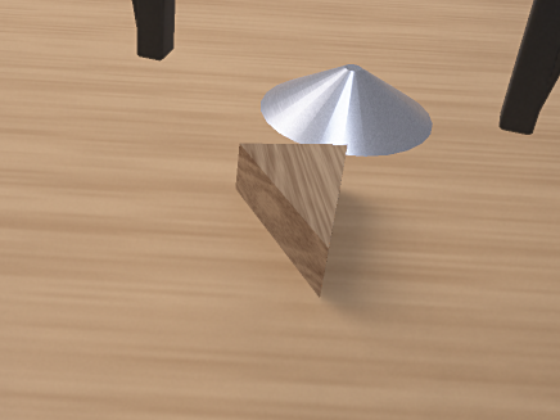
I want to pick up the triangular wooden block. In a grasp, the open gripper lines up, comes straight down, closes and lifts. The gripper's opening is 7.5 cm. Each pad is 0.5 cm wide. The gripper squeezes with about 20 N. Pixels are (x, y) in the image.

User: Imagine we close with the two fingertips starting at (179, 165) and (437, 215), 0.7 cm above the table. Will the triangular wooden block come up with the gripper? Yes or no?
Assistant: Yes
